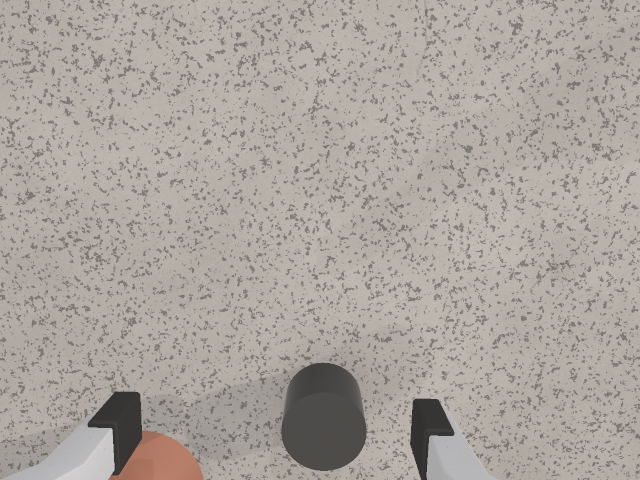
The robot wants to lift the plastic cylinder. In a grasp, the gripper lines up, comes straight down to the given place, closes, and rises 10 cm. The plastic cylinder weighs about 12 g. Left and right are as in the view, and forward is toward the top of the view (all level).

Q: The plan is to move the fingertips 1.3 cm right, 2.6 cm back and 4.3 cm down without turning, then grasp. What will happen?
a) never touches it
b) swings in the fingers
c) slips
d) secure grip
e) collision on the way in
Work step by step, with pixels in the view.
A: Open fingertips: (224, 418) and (421, 422)
Their height above the table: 0.6 cm
Way in: clear.
The fingers overlap it by 1.7 cm from their tips.
Width at the pads: 2.7 cm
Once gripped, the pads press on it head-on.
Weight: about 12 g
Center of mass: (323, 413), 0.6 cm horizontally from the middle of where it's gripped
The pads can hold that.
Answer: d

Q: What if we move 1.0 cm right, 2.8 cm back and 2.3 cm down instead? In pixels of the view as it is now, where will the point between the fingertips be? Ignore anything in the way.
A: (316, 460)

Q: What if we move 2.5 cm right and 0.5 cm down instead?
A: (368, 408)

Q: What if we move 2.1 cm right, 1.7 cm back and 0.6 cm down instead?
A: (354, 463)

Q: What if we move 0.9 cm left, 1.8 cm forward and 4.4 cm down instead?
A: (260, 302)
